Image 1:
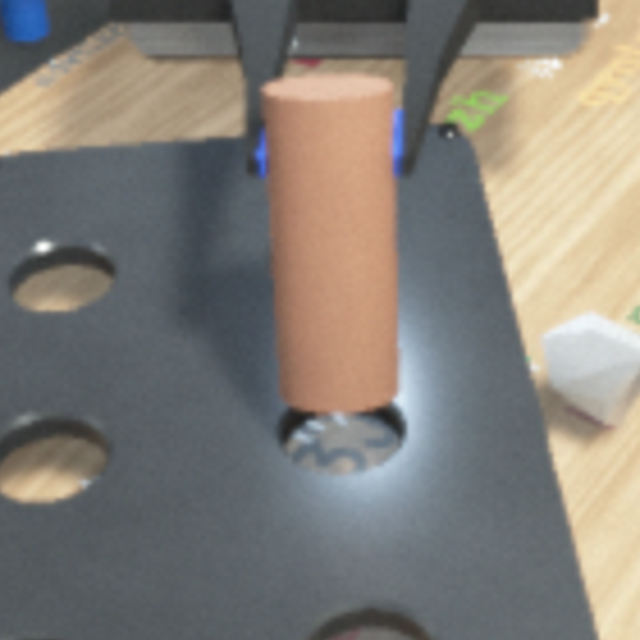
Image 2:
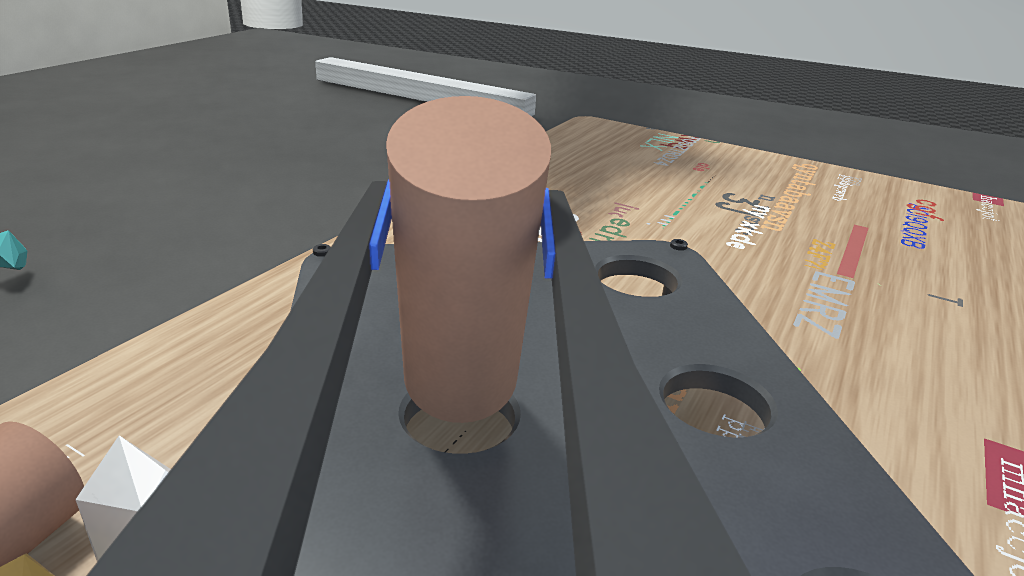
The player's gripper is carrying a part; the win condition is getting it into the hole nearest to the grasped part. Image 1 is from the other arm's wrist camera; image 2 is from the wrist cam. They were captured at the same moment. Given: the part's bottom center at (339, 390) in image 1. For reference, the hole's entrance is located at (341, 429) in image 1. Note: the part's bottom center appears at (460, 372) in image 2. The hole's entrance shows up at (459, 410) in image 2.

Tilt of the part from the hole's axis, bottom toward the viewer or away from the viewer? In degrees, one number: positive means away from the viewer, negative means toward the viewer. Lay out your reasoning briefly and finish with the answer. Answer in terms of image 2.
If it were straight, the part would be seen about 53° from end-on
It's seen about 33° from end-on
Its top leans 53 - 33 = 20° toward the viewer, so its bottom points away from the viewer
Answer: +20
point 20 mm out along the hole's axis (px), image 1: (337, 355)
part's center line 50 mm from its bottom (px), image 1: (329, 146)
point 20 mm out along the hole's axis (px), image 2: (462, 335)
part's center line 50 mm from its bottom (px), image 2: (467, 200)
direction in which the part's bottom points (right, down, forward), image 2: [-0.06, 0.65, 0.75]
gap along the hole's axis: 10.6 mm
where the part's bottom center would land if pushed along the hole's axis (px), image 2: (459, 410)
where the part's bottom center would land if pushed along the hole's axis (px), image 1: (342, 429)
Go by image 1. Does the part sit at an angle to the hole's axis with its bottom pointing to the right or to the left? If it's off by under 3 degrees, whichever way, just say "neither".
neither
